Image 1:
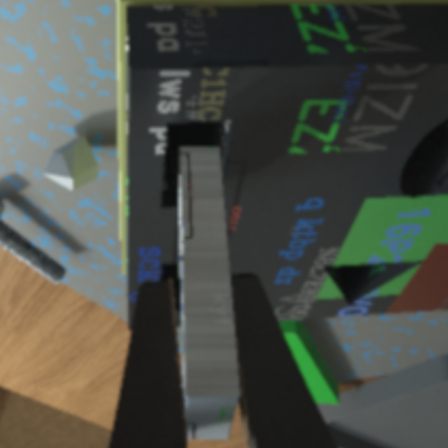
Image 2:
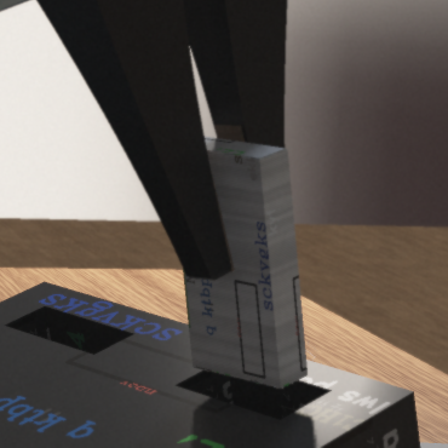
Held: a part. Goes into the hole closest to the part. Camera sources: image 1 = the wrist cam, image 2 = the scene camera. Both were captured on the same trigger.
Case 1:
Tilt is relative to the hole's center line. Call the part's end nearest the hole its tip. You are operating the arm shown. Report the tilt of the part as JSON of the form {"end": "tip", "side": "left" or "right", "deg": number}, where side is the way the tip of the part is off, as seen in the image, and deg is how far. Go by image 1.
{"end": "tip", "side": "right", "deg": 5}
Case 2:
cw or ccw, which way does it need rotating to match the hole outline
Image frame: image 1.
cw
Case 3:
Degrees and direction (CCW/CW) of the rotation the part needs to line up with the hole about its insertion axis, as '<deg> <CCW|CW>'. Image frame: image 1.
3 CW
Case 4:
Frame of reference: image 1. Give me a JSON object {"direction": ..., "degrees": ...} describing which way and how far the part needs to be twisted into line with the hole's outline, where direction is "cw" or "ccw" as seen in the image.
{"direction": "cw", "degrees": 3}
